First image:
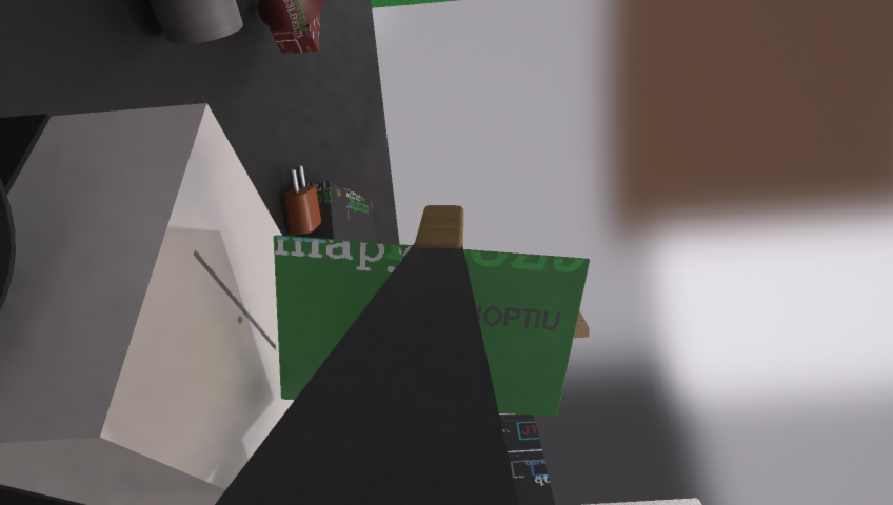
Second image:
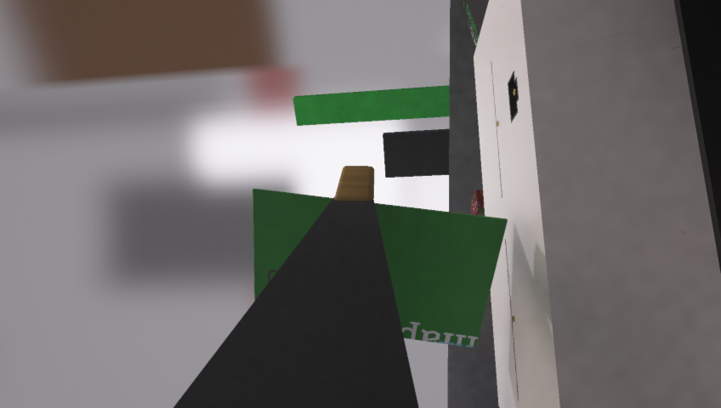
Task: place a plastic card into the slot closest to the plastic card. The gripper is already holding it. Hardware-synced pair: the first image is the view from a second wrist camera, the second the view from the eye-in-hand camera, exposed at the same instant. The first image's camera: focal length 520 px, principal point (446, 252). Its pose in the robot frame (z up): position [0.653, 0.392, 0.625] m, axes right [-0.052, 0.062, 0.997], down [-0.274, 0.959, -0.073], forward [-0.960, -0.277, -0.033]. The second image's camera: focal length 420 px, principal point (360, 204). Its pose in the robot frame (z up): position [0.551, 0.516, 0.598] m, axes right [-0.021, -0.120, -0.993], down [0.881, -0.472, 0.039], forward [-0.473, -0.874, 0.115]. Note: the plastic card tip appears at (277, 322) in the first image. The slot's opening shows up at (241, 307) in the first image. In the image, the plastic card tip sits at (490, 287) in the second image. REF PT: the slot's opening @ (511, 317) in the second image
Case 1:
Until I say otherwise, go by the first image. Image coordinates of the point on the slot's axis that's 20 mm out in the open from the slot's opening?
(314, 302)
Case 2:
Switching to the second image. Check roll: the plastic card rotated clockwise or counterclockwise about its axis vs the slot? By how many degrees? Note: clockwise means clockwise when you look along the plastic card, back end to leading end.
clockwise, 33°
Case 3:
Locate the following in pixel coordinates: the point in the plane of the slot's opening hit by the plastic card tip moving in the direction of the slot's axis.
(509, 287)
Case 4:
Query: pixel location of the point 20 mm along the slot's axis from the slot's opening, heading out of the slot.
(453, 318)
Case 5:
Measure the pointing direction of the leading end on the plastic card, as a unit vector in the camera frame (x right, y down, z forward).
[0.99, 0.12, -0.06]
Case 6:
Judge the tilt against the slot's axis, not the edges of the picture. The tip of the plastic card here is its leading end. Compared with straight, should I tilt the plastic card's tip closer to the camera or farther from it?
Closer to the camera.
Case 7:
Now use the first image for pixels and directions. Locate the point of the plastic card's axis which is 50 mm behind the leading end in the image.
(450, 334)
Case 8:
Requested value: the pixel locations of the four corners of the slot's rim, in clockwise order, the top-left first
(197, 251), (275, 344), (274, 349), (195, 256)
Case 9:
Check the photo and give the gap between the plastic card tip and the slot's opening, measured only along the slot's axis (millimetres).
6.4 mm
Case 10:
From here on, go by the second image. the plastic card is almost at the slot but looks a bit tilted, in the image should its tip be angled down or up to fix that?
its tip should be angled up.
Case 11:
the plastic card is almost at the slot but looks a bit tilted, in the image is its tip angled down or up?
its tip is angled down.
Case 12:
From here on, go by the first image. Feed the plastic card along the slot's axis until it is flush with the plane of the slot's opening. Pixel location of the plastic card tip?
(255, 324)
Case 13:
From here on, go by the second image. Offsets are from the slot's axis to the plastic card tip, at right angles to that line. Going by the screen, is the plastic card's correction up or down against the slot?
The correction is down on the screen.
